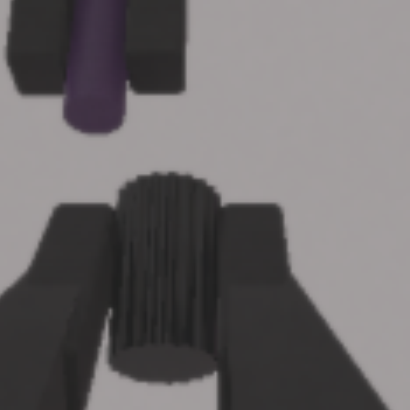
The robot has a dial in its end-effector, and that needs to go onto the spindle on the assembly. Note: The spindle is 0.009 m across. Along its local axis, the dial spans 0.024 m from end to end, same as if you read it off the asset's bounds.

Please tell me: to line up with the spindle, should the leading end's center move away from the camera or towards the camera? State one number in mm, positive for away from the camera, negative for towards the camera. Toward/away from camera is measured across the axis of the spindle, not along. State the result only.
+1
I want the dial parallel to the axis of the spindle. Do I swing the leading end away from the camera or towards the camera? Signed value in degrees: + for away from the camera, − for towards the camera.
+4.1
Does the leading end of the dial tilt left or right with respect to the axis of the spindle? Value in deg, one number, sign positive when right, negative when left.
-0.5
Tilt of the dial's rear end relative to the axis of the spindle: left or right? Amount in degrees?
0.5° right
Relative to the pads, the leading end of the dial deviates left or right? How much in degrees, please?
0.0°
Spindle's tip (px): [93, 115]
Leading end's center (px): [168, 198]
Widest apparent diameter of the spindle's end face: 63 px
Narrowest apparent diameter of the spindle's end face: 39 px
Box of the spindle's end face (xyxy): [62, 95, 125, 135]
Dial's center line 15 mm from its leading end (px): [165, 299]
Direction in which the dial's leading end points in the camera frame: [0.01, -0.87, 0.49]
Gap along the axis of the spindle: 14 mm
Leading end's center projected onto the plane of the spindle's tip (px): [172, 116]
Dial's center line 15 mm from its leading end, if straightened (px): [165, 295]
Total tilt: 4.2°
